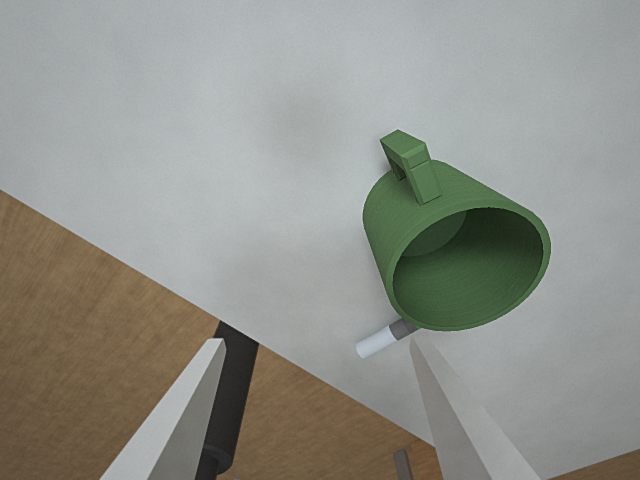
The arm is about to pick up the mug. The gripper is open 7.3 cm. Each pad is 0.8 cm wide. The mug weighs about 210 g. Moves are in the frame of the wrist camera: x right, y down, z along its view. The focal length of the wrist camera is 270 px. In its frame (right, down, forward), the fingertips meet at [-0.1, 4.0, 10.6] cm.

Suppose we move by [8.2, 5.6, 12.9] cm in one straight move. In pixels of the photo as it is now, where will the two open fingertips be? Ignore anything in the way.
[371, 350] and [454, 349]

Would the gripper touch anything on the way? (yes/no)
no
